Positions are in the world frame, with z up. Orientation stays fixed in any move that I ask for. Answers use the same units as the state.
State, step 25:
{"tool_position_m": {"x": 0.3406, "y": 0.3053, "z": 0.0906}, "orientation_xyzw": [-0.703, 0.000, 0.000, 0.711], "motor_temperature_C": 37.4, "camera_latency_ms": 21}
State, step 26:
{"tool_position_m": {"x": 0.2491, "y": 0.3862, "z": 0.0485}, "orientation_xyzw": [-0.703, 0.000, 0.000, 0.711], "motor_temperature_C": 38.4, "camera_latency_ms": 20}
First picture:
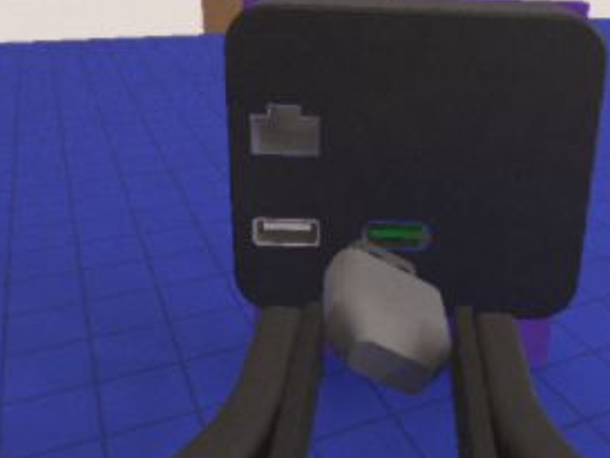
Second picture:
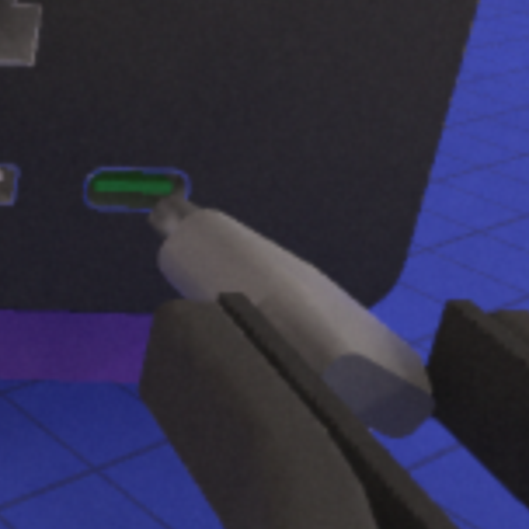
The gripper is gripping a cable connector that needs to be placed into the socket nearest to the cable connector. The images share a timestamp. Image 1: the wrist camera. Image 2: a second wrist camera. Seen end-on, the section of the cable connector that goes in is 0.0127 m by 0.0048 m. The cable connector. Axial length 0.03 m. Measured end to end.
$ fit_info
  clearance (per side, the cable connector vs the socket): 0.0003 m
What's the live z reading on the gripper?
0.0485 m

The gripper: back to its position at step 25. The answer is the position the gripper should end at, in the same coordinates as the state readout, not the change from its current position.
{"x": 0.3406, "y": 0.3053, "z": 0.0906}
